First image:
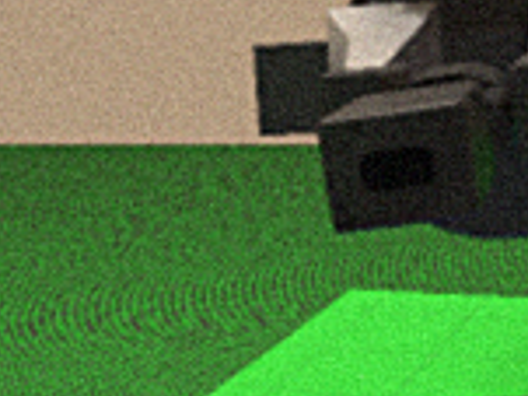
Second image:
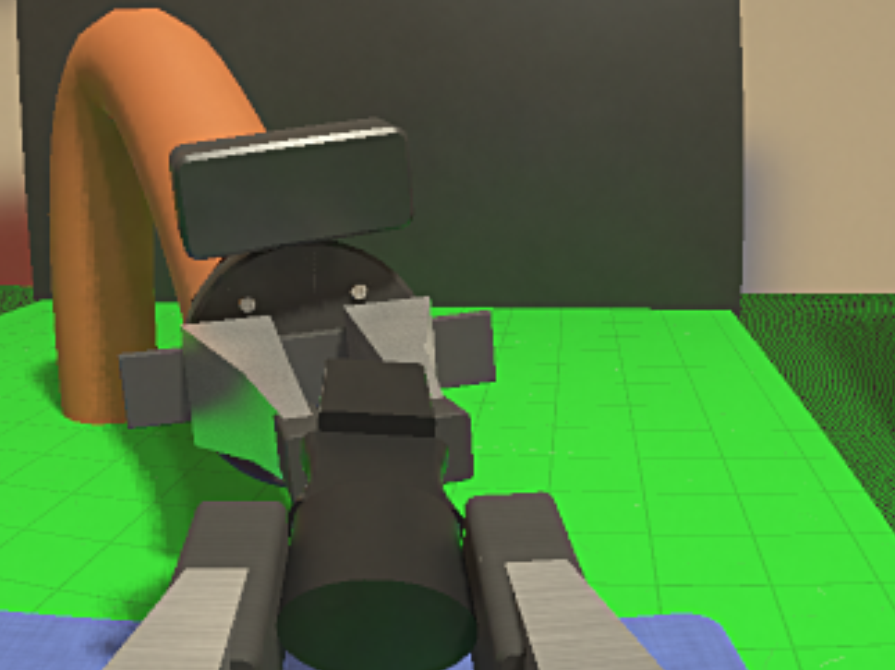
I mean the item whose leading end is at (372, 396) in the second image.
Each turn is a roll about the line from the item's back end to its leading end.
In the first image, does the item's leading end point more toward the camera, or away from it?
toward
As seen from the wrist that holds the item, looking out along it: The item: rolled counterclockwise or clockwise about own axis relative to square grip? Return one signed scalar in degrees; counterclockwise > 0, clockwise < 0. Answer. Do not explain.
-5
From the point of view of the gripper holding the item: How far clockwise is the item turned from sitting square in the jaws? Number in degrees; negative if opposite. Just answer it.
5
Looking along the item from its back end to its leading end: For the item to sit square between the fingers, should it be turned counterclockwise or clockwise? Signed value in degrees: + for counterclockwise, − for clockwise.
5
